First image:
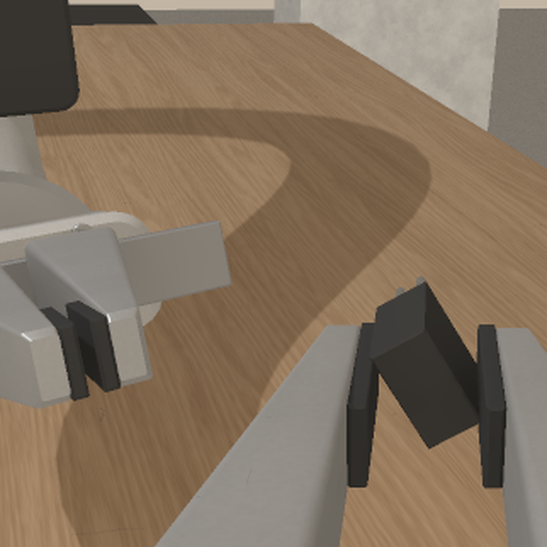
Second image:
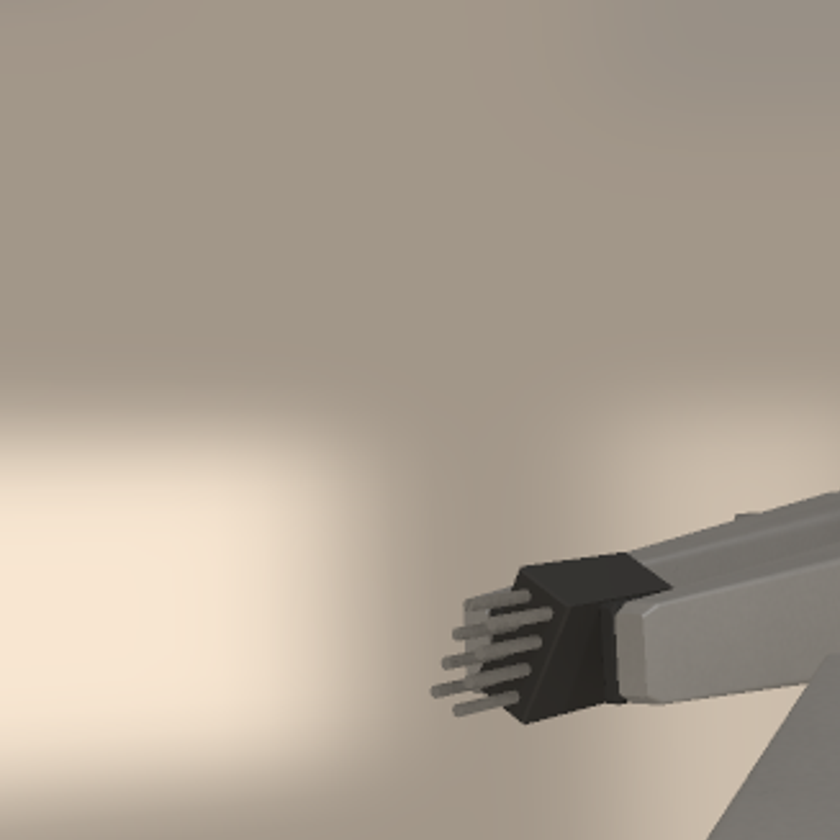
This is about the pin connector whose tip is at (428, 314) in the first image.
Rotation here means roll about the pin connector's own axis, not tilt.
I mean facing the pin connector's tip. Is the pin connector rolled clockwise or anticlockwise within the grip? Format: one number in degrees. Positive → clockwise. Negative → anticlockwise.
30.8
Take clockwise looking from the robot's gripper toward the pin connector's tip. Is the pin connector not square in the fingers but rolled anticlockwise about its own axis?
yes
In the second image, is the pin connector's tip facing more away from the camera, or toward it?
toward
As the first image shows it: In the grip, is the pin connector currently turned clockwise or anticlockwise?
anticlockwise
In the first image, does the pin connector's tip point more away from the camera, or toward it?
away
